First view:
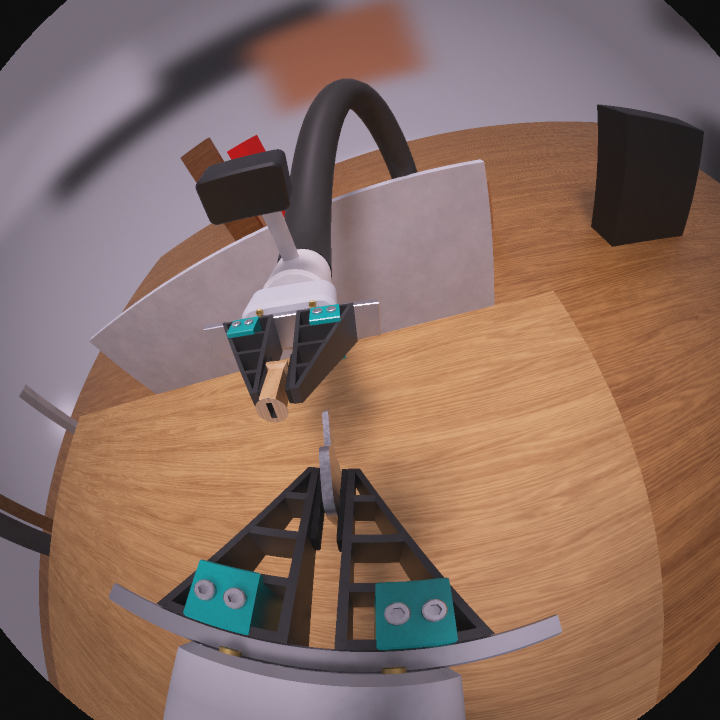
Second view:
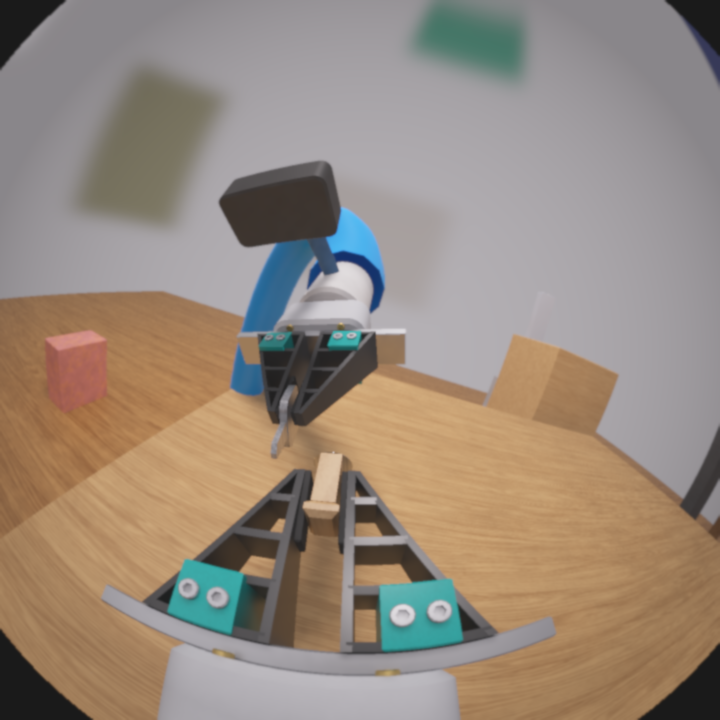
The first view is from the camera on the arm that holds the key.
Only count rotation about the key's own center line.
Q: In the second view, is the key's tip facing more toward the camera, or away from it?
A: Toward
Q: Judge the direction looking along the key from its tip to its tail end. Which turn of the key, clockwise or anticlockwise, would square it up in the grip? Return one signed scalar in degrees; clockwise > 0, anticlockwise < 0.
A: -5
